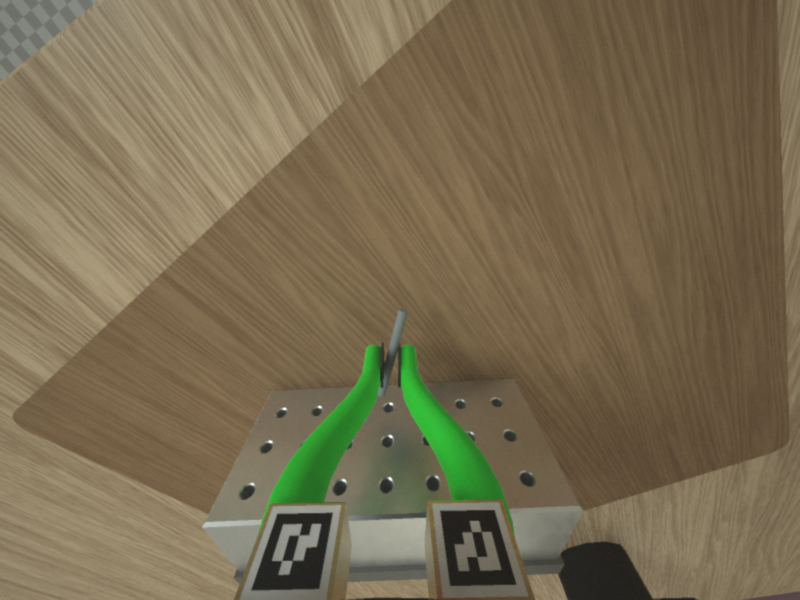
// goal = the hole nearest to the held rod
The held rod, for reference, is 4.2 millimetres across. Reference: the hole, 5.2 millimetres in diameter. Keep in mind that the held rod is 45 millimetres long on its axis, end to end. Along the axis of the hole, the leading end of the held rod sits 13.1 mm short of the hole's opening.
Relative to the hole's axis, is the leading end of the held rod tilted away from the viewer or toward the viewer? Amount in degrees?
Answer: Toward, 5 degrees
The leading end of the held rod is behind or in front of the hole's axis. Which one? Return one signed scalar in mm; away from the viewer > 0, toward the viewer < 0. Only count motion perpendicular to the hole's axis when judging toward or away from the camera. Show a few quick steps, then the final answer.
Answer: Leading end at [381, 393], hole at [388, 407]
Gap along the axis ≈ 13.1 mm
Pushed straight in, it lands at [383, 412]
Its miss has a component of 3.7 px toward the viewer
Scale that way ≈ 1.64 px/mm
Offset = 3.7 / 1.64 = 2.3 mm
So: -2.3
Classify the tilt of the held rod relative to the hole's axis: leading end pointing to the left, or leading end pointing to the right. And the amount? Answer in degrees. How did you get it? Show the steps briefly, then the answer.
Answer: Leading end at [381, 393]
30 mm back along its center line: [395, 340]
If it were straight, that would be at [374, 343]
The difference has a component of 21.1 px to the right
At about 2.32 px/mm, that's 21.1 / 2.32 = 9.1 mm
Its tail end leans asin(9.1 / 30) = 18° that way, so its leading end points to the left
So: Left, 18 degrees
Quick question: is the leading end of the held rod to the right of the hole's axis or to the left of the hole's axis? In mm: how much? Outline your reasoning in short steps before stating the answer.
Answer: Leading end at [381, 393], hole at [388, 407]
Gap along the axis ≈ 13.1 mm
Pushed straight in, it lands at [383, 412]
Its miss has a component of 5.3 px to the left
Scale that way ≈ 1.99 px/mm
Offset = 5.3 / 1.99 = 2.7 mm
So: Left, 2.7 mm
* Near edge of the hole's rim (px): [388, 411]
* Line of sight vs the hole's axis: 40 degrees
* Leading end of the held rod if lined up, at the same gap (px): [386, 389]
